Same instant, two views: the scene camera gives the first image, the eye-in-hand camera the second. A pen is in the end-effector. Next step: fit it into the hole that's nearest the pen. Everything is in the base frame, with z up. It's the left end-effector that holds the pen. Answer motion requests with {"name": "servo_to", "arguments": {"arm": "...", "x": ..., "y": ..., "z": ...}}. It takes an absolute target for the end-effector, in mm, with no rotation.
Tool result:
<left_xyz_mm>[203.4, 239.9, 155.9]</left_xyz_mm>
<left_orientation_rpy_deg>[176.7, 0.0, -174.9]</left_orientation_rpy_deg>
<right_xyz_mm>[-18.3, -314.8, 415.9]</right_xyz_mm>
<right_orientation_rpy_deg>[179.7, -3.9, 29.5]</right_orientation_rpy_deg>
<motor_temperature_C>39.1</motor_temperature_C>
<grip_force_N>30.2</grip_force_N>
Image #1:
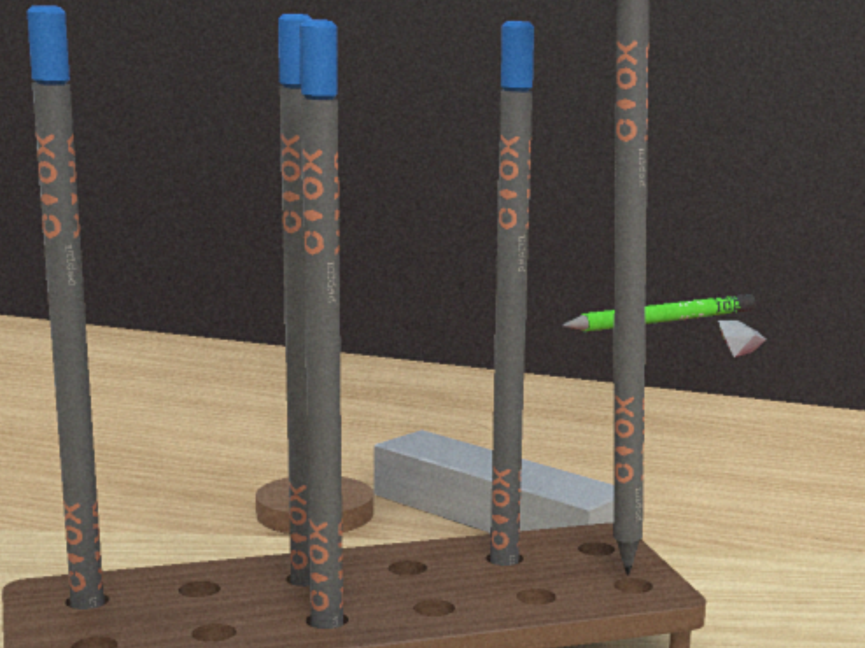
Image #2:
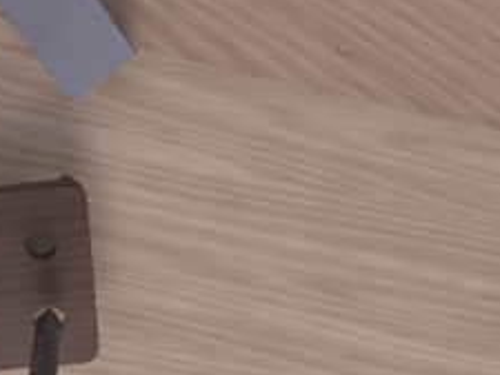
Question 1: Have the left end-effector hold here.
{"name": "servo_to", "arguments": {"arm": "left", "x": 203.4, "y": 239.9, "z": 155.9}}
